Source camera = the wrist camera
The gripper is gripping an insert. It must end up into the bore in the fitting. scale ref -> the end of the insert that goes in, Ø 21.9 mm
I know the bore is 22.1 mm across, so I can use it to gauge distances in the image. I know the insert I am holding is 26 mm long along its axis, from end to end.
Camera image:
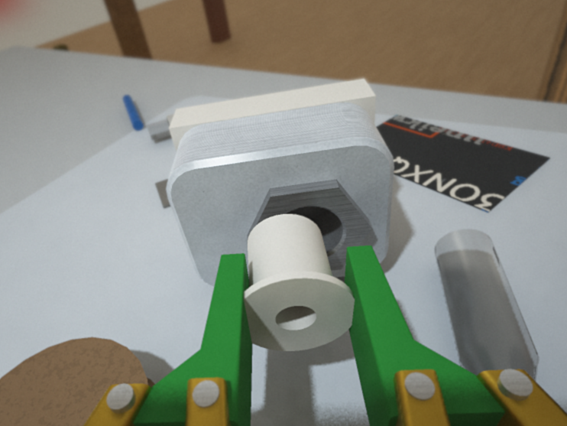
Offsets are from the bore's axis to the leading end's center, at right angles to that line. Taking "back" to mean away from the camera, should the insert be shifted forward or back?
back
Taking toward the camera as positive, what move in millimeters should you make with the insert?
-6 mm
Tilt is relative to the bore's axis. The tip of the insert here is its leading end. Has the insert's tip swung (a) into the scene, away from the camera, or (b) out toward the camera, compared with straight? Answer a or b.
b
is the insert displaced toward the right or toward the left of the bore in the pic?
toward the left
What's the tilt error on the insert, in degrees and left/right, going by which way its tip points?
2° left
